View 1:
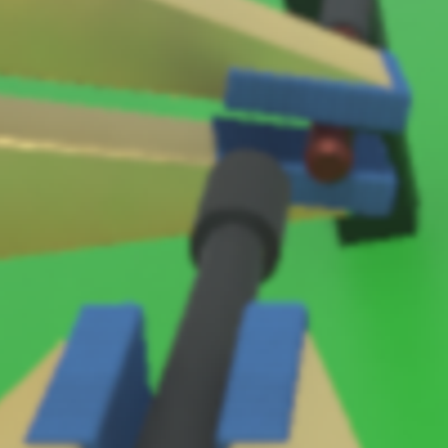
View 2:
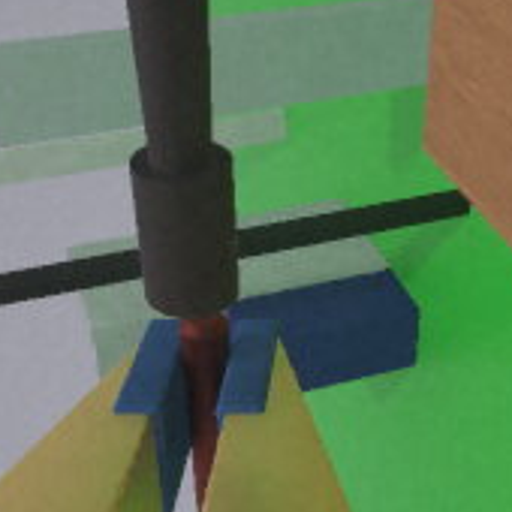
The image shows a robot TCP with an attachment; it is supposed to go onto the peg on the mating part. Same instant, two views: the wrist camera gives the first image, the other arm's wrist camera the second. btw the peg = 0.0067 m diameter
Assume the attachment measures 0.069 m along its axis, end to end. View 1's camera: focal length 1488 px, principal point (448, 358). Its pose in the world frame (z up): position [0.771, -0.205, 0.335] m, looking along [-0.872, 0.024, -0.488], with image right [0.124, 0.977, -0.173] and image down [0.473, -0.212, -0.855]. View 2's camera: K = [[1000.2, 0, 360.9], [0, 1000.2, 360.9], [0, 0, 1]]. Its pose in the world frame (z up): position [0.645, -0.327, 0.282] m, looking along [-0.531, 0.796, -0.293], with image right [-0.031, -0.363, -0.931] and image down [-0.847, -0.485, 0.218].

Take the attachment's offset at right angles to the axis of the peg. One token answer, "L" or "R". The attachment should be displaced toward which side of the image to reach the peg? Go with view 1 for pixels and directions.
R
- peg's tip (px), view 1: (328, 166)
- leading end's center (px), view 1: (248, 189)
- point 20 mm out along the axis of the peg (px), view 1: (320, 231)
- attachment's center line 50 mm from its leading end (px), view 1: (201, 396)
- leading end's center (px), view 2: (192, 293)
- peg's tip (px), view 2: (203, 317)
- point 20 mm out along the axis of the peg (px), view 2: (192, 182)
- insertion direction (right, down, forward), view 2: [-0.03, 0.79, 0.61]
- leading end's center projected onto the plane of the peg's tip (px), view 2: (198, 362)
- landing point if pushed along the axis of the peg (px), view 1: (255, 157)
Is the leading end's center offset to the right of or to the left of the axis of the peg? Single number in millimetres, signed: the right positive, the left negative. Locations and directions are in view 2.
-1.1
